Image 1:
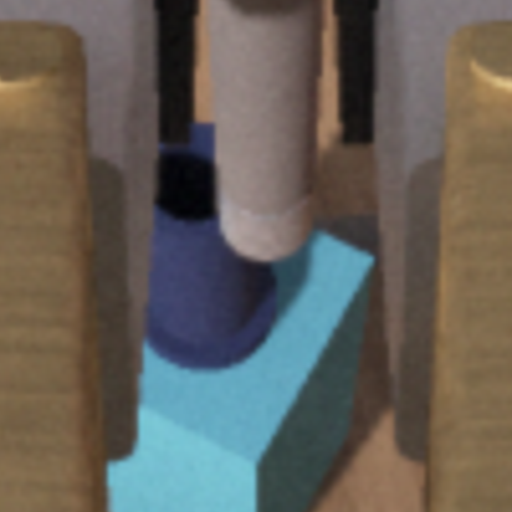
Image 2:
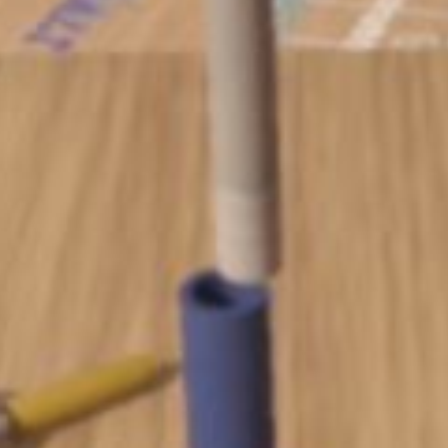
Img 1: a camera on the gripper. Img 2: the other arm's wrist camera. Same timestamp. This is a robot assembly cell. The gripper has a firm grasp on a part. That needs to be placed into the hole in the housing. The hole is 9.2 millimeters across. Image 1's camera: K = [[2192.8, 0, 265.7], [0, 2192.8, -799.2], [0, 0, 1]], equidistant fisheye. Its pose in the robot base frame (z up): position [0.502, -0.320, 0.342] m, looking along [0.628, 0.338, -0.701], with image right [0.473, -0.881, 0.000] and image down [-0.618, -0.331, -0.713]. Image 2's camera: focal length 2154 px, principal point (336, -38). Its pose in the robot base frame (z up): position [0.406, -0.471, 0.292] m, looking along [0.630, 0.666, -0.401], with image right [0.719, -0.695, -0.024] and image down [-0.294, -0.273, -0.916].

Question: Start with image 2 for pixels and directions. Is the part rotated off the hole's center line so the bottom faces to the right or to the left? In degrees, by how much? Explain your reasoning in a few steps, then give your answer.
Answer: Bottom at (251, 271)
30 mm back along its center line: (242, 63)
If it were straight, that would be at (242, 64)
The difference has a component of 0.2 px to the right
At about 8.05 px/mm, that's 0.2 / 8.05 = 0.0 mm
Its top leans asin(0.0 / 30) = 0° that way
So: 0°
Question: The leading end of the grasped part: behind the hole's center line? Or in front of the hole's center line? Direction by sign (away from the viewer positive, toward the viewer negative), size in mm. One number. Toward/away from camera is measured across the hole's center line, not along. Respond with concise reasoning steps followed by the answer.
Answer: Image 2: bottom at (251, 271), hole at (223, 290)
Image 1: bottom at (266, 220), hole at (194, 179)
Let g be the gap along the axis, d the offset away from image 2's camera, and s the offset to the right in image 2
s ≈ 3.8 mm
In image 2 it looks 2.3 mm out along the axis: 0.85 g + 0.53 d = 2.3
In image 1 it looks -4.5 mm out along the axis: 0.34 g + 0.9 d + 0.26 s = -4.5
Solving: g = 8.5 mm, d = -9.3 mm
So: -9.3
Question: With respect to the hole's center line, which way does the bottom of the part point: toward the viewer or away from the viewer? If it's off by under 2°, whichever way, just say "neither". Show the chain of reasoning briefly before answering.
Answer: If it were straight, the part would be seen about 58° from end-on
It's seen about 58° from end-on
Its top leans 58 - 58 = 0°
So: neither
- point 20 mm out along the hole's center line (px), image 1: (187, 104)
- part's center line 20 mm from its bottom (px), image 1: (266, 146)
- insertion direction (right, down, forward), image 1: [0.00, 0.71, 0.70]
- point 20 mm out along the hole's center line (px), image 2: (216, 160)
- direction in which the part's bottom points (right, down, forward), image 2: [0.02, 0.92, 0.40]
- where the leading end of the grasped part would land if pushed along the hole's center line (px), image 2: (254, 327)
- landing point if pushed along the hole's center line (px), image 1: (266, 248)
